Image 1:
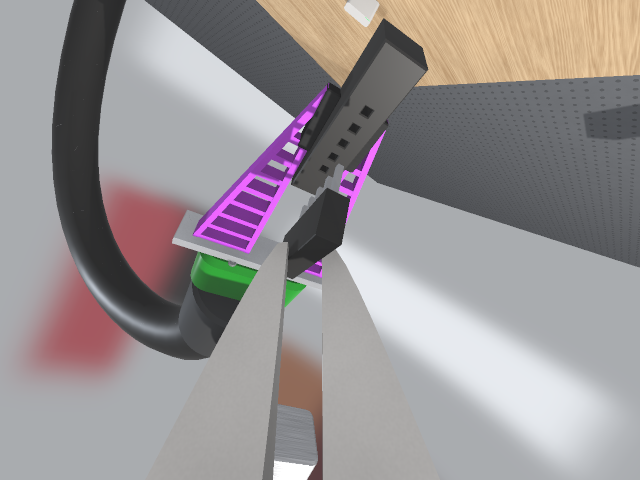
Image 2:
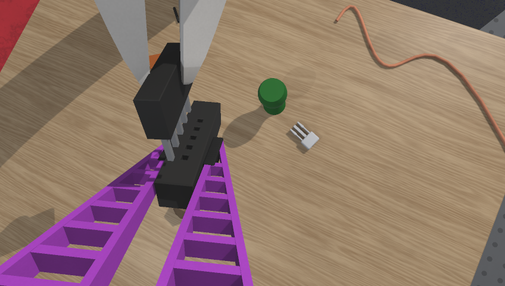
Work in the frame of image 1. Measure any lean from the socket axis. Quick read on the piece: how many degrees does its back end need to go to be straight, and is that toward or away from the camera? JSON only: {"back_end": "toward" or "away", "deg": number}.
{"back_end": "toward", "deg": 4.7}
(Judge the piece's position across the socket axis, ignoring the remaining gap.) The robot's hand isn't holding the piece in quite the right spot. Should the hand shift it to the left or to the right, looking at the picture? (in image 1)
It should shift it to the right.
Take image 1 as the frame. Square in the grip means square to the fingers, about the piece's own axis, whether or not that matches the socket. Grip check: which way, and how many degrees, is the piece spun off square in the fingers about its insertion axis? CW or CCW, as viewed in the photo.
CW 26.6°
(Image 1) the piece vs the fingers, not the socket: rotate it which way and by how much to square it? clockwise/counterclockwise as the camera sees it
counterclockwise, 26.6°
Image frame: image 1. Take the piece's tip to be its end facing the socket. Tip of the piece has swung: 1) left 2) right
2
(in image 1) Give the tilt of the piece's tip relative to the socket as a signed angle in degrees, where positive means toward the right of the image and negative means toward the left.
+6.0°
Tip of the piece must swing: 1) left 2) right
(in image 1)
1
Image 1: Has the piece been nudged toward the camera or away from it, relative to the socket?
Away from it
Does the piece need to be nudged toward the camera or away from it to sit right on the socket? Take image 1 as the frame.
Toward it
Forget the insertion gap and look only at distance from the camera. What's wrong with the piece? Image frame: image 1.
Too far from the camera.
